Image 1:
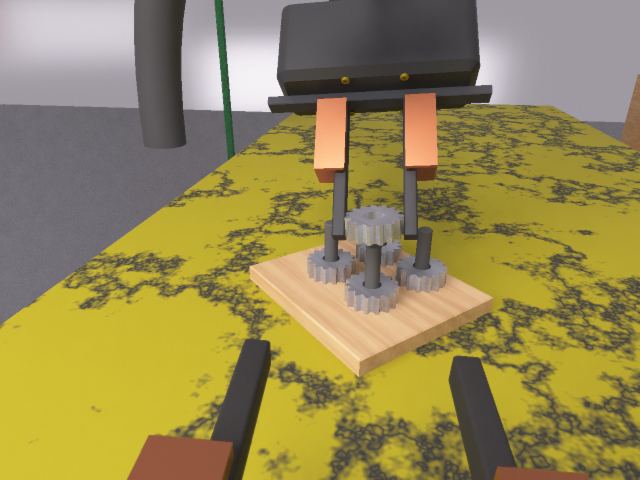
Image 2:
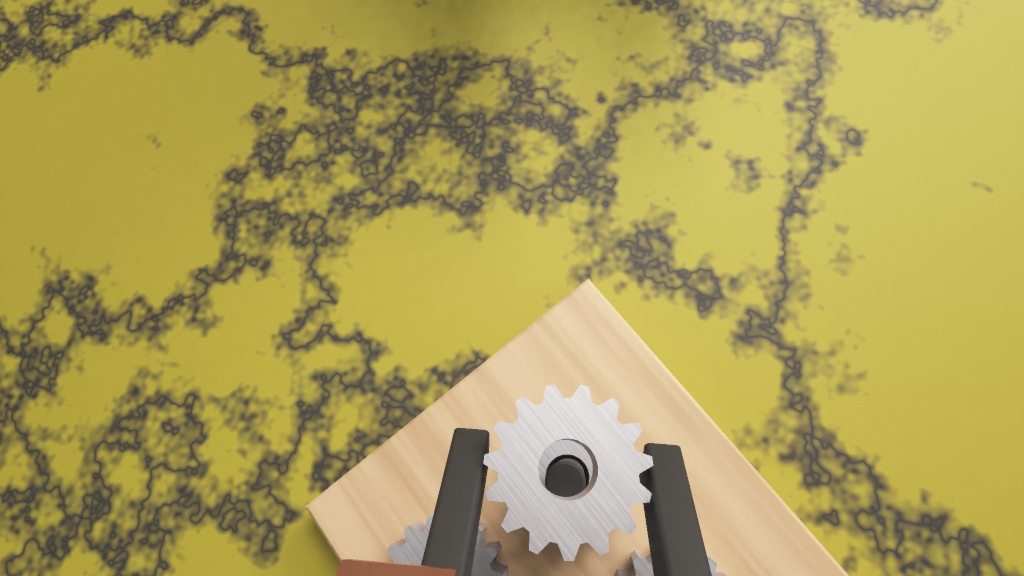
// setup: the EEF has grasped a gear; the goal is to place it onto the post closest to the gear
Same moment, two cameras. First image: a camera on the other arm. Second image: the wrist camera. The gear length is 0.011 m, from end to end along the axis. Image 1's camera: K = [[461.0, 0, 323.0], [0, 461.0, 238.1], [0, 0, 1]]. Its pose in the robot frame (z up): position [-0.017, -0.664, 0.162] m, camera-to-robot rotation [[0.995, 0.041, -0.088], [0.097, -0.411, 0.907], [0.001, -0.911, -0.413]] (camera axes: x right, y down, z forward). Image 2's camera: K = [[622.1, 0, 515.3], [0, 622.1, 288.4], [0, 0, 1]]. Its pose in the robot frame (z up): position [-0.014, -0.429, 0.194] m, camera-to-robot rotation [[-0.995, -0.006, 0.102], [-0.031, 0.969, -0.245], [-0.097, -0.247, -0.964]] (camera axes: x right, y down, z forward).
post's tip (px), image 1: (373, 245)
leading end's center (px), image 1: (374, 233)
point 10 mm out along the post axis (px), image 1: (374, 229)
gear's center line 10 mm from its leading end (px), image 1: (373, 217)
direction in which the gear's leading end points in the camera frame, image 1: [0.07, 0.91, 0.42]
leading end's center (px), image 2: (565, 468)
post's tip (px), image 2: (565, 482)
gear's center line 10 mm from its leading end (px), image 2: (567, 469)
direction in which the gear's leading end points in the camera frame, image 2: [0.03, 0.26, 0.97]
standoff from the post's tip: 8.9 mm
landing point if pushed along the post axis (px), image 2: (566, 466)
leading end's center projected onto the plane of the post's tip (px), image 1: (373, 247)

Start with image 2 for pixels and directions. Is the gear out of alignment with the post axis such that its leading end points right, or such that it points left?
left

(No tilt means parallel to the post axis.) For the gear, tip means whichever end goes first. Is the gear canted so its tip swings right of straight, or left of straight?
Left

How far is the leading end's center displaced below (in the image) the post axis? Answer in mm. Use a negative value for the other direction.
-3.3

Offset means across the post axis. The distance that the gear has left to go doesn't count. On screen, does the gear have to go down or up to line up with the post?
Down

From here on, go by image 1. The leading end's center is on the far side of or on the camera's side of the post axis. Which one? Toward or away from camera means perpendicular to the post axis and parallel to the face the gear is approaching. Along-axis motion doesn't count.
camera's side

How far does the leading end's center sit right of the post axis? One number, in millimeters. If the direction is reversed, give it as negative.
0.0

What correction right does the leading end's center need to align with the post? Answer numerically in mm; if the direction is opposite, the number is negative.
0.0
